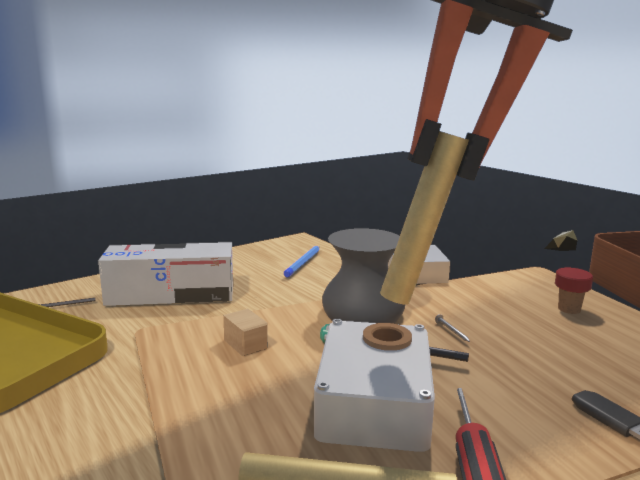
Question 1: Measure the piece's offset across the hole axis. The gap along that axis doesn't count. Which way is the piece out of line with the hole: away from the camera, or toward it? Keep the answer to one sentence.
It is out of line toward the camera.

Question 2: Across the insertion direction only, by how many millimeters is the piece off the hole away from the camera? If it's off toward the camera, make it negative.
-13.7 mm

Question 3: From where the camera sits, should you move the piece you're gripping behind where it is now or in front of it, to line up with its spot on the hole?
Behind

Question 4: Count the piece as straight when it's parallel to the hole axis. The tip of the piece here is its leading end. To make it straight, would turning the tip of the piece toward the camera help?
No

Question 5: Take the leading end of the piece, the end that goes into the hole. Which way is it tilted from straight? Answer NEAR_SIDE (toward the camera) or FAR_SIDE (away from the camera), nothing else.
NEAR_SIDE

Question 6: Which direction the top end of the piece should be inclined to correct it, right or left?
It should be inclined to the left.

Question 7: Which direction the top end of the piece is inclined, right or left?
It is inclined to the right.

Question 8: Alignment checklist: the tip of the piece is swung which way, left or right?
left

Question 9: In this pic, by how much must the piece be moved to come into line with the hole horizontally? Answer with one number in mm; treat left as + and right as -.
+3.6 mm

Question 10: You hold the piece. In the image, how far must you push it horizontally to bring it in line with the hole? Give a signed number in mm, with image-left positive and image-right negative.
+3.6 mm
